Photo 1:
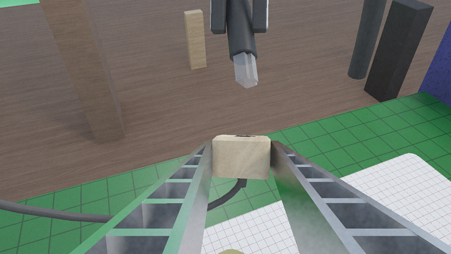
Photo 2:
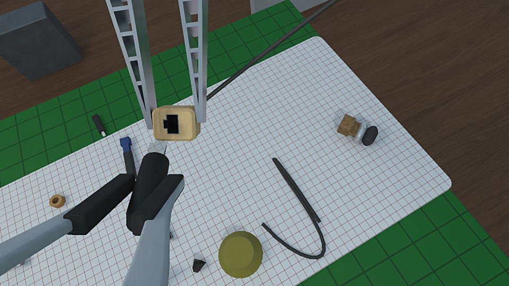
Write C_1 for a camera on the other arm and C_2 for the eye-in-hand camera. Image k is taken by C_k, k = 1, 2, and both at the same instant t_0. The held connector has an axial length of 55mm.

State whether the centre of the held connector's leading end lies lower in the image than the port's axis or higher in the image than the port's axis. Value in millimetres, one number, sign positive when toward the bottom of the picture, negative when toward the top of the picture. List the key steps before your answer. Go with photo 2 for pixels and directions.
Tip at [158, 148], port at [172, 124]
Gap along the axis ≈ 27.1 mm
Pushed straight in, it lands at [172, 138]
Its miss has a component of 13.8 px toward the bottom of the picture
Scale that way ≈ 1.54 px/mm
Offset = 13.8 / 1.54 = 9.0 mm
So: 9.0
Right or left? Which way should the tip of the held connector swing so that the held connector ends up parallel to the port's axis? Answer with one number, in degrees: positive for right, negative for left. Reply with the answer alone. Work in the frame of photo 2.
9
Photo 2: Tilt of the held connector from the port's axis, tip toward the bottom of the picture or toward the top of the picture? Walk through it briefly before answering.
Tip at [158, 148]
30 mm back along its center line: [150, 183]
If it were straight, that would be at [137, 164]
The difference has a component of 19.6 px toward the bottom of the picture
At about 2.05 px/mm, that's 19.6 / 2.05 = 9.6 mm
Its back end leans asin(9.6 / 30) = 19° that way, so its tip points toward the top of the picture
So: Up
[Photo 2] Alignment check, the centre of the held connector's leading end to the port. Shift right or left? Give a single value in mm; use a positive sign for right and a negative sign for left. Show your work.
Tip at [158, 148], port at [172, 124]
Gap along the axis ≈ 27.1 mm
Pushed straight in, it lands at [172, 138]
Its miss has a component of 0.9 px left
Scale that way ≈ 1.56 px/mm
Offset = 0.9 / 1.56 = 0.6 mm
So: 0.6
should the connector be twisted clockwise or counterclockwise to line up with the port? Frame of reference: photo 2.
counterclockwise
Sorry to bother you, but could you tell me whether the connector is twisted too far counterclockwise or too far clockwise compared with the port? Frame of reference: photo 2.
Clockwise
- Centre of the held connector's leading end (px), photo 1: [246, 83]
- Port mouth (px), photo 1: [243, 136]
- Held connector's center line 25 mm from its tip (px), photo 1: [241, 42]
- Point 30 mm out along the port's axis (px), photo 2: [157, 133]
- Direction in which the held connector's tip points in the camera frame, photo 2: [-0.14, -0.53, 0.84]
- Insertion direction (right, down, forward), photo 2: [0.01, -0.23, 0.97]
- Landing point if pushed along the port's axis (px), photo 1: [245, 135]
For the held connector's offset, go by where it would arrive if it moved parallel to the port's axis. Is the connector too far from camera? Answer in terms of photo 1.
Yes
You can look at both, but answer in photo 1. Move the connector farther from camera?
No
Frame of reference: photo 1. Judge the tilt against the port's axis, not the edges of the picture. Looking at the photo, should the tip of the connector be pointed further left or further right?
It should be pointed further left.
